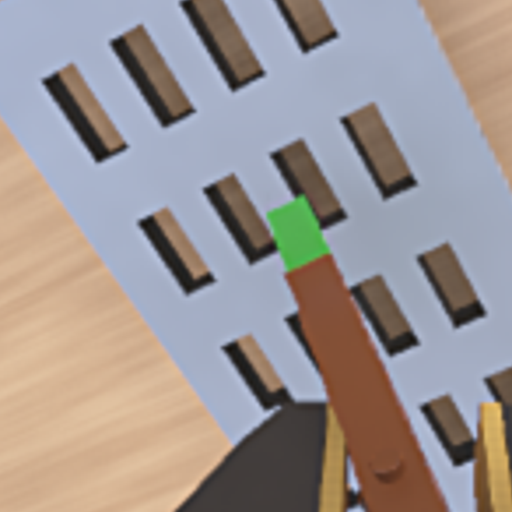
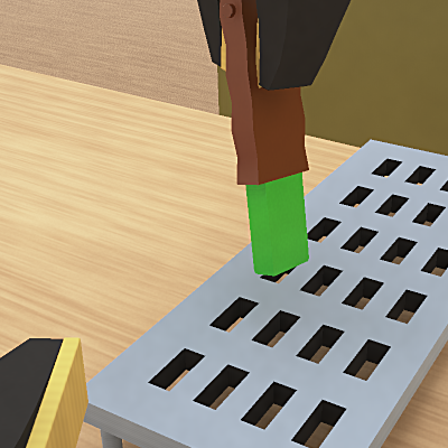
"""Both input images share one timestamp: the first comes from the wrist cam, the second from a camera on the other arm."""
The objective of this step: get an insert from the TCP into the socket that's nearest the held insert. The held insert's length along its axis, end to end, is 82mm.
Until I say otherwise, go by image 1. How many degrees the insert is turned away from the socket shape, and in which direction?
7° clockwise
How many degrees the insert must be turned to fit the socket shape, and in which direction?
7° counterclockwise
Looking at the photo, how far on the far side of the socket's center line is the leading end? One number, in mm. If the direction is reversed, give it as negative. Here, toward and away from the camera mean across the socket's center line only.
2.0
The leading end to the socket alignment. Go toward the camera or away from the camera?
toward
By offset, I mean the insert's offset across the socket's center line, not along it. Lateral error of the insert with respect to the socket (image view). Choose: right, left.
Right
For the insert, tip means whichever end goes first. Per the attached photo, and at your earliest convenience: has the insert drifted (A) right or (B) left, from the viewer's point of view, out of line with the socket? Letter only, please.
A
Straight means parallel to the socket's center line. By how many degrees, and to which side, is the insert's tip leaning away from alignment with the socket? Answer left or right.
18 degrees, left
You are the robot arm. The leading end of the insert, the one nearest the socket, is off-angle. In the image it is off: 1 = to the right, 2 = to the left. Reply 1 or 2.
2
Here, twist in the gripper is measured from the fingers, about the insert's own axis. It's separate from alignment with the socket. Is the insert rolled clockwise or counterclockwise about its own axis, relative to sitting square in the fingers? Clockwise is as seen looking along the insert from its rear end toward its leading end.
counterclockwise
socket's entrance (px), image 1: (309, 186)
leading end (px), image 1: (304, 243)
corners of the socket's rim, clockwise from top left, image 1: (268, 154), (302, 137), (348, 218), (315, 234)
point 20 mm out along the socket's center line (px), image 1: (294, 233)
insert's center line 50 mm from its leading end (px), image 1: (389, 451)
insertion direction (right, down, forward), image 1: [0.03, -0.46, 0.89]
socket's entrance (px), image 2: (276, 328)
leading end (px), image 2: (282, 267)
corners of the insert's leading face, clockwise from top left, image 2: (255, 273), (289, 259), (308, 261), (274, 276)
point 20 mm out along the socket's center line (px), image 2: (277, 265)
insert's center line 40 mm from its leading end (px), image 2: (268, 111)
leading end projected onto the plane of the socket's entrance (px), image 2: (281, 323)
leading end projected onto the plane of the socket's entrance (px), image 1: (316, 200)
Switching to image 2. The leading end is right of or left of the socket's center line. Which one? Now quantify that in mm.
right, 1.4 mm
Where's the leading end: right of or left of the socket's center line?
right
